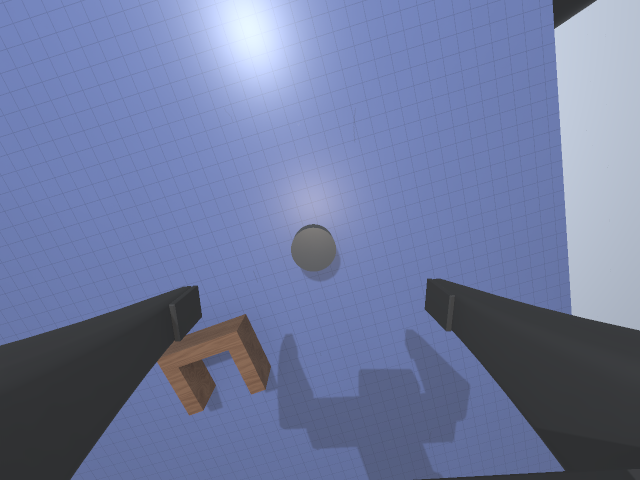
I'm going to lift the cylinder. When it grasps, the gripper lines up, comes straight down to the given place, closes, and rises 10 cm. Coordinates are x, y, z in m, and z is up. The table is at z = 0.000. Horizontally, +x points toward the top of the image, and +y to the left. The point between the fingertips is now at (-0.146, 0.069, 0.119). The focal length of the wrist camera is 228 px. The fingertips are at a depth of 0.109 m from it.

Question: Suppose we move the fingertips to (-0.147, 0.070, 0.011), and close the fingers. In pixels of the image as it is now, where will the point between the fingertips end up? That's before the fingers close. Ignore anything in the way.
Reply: (311, 246)

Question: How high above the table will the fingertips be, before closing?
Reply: 0.011 m

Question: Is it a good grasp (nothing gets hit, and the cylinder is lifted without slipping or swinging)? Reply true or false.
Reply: true
